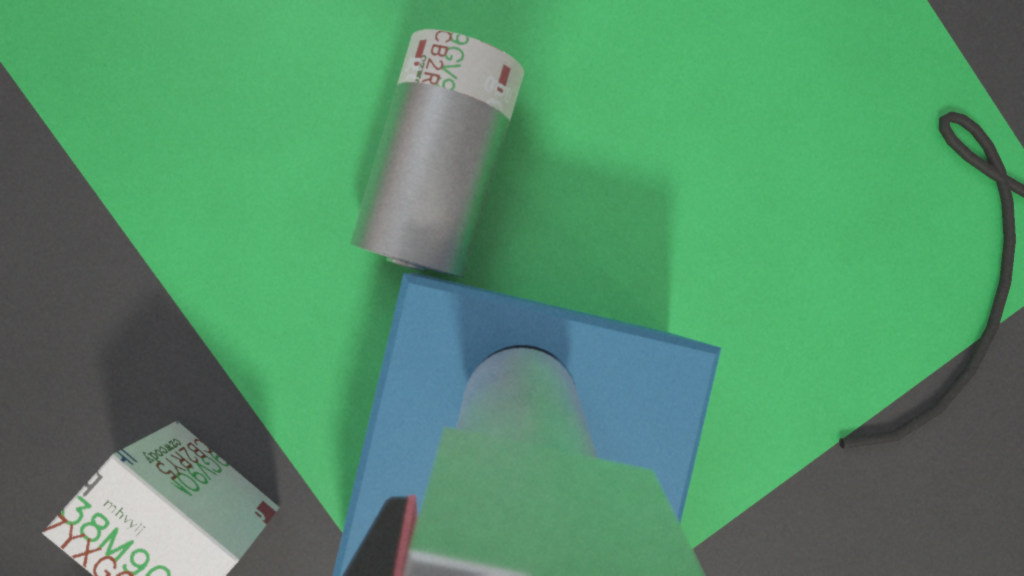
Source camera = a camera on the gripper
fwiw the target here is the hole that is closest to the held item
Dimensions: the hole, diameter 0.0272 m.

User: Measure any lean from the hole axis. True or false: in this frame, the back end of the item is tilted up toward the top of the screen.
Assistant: False
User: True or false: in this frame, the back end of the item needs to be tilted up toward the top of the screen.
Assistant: True
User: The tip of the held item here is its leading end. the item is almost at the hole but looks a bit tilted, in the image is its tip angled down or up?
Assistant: its tip is angled up.
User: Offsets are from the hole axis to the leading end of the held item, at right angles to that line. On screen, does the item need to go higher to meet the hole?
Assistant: No
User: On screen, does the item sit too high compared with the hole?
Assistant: Yes
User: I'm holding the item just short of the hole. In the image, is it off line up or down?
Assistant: up
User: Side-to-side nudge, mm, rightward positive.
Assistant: 1.1 mm
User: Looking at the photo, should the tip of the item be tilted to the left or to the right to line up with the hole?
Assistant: To the left.
